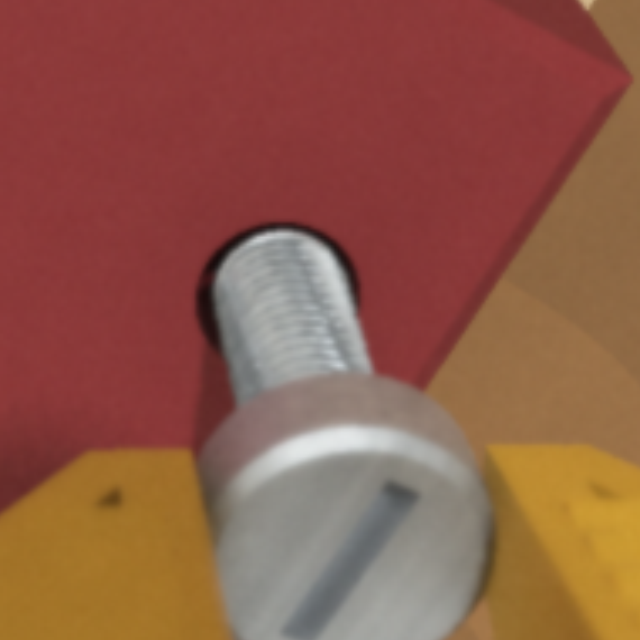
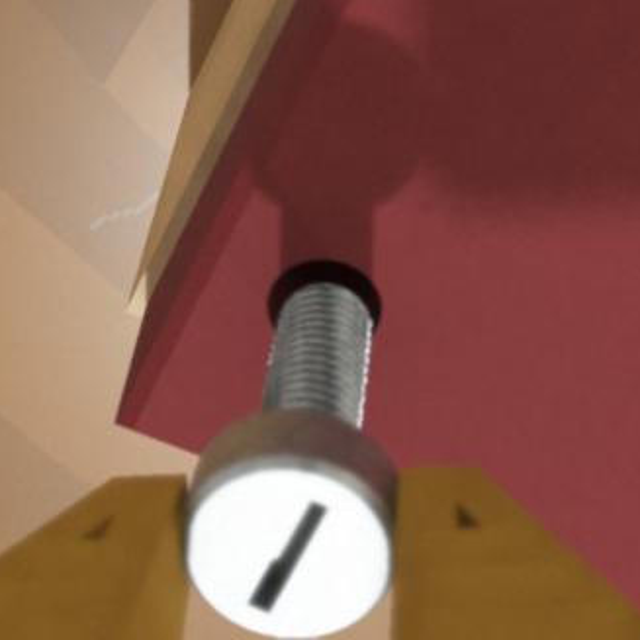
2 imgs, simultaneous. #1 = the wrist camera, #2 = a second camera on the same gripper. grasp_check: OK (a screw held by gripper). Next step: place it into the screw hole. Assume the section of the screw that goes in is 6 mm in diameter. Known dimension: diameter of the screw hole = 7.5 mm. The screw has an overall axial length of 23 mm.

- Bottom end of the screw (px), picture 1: [278, 287]
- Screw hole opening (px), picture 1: [277, 299]
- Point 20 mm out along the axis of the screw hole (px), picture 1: [326, 502]
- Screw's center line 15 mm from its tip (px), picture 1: [322, 458]
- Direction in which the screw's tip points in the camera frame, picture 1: [-0.03, -0.53, 0.85]
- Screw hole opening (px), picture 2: [324, 307]
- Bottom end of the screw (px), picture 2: [325, 321]
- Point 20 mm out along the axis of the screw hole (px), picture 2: [304, 529]
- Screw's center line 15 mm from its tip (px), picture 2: [302, 462]
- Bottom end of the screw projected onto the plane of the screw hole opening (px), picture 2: [325, 317]
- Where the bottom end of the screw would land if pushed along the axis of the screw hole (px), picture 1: [277, 283]
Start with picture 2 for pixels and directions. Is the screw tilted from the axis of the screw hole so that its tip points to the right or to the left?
Right
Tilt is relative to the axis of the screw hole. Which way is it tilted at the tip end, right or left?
right
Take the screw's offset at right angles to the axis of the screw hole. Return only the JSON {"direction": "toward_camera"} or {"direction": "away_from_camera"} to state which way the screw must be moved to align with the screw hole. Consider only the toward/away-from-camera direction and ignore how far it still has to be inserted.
{"direction": "toward_camera"}
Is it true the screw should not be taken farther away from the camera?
Yes
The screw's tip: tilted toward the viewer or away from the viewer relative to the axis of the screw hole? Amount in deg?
4° away
